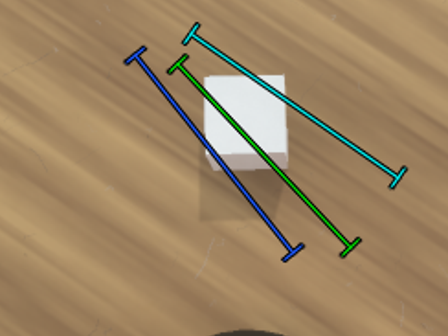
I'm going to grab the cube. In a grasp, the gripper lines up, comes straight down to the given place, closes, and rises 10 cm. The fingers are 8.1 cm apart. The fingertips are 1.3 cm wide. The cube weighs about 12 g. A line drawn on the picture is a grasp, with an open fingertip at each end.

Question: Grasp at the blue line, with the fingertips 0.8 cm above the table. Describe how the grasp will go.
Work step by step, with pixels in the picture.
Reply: Open fingertips: [135, 55] and [293, 252]
Way in: clear.
The fingers overlap it by 1.6 cm from their tips.
They meet a corner or a slope.
That's too steep for friction to hold.
Answer: It slips out as the fingers close.
